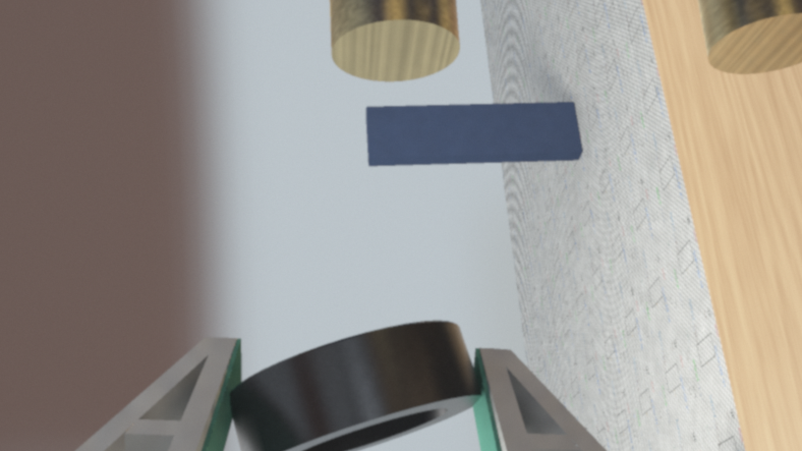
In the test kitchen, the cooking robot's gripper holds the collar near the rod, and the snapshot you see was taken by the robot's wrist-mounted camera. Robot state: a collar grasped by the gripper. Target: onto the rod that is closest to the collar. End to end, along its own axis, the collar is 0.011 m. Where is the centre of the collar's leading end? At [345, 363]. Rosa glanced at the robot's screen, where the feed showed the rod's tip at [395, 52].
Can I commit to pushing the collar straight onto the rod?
Not yet. Swing the collar's back end 14 deg left, pivoting on its leading end. Shift the collar 10.0 mm right and 1.6 mm to the near side. Then guide it straight on.
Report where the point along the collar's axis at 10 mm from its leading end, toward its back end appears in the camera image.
[365, 429]
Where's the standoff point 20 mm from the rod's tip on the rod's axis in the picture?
[402, 168]
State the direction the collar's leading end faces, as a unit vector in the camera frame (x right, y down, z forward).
[-0.30, -0.90, 0.31]
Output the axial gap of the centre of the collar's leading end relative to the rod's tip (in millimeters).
49.6
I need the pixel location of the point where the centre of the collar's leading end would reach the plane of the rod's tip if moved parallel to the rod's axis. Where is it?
[334, 60]
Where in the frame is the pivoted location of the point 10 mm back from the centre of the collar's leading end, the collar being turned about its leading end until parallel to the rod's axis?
[348, 433]
